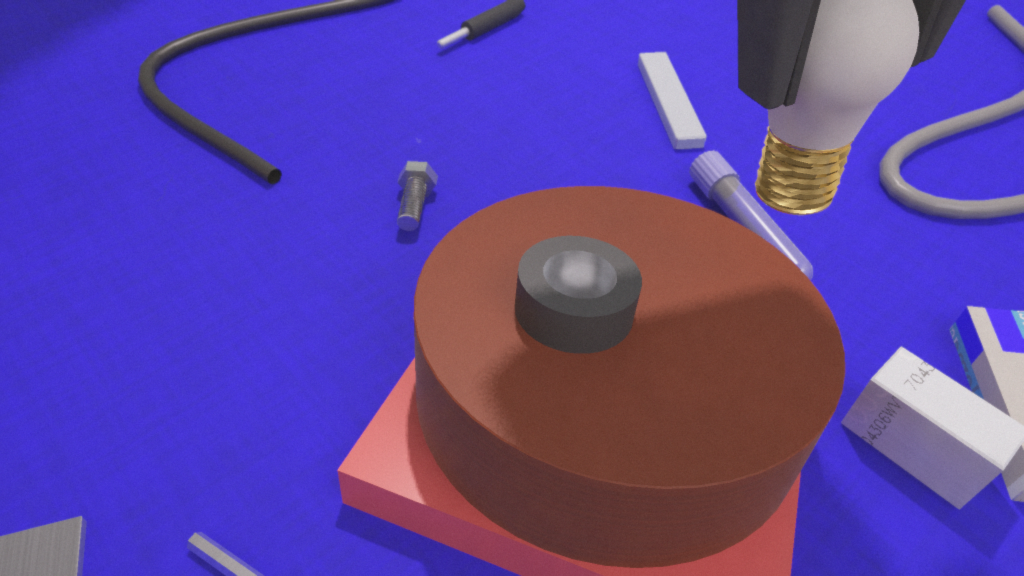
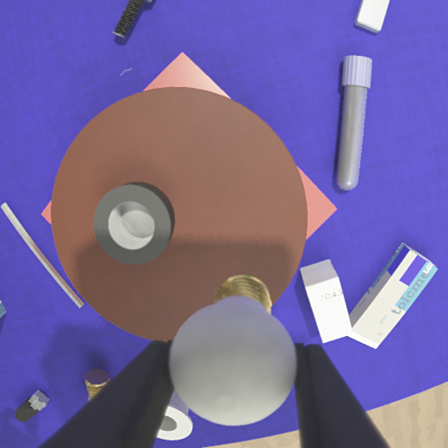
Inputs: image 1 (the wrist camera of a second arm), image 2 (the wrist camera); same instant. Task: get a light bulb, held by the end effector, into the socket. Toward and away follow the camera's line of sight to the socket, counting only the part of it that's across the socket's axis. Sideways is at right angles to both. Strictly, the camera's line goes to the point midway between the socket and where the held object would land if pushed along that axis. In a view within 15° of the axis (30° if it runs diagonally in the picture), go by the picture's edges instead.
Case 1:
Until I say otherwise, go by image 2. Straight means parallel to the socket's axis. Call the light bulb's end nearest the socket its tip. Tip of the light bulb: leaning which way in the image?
Right
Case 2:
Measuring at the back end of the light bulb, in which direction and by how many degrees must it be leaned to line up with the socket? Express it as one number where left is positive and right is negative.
-7°
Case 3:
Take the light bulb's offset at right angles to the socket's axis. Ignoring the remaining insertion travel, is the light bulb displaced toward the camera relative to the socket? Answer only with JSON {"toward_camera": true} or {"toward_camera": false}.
{"toward_camera": false}
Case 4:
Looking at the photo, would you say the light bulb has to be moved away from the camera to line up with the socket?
No
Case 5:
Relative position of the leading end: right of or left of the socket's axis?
Right
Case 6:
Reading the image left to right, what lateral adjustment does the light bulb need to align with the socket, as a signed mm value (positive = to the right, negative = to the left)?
-43.7 mm
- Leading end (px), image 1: (793, 193)
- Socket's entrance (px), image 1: (580, 273)
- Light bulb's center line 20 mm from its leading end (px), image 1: (815, 113)
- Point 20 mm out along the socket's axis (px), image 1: (591, 205)
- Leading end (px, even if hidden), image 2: (243, 298)
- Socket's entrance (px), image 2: (131, 225)
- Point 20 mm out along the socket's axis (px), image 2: (115, 239)
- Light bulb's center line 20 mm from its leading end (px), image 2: (238, 330)
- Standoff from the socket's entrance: 26.5 mm
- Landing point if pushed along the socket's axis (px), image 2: (239, 270)
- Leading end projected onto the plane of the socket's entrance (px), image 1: (757, 283)
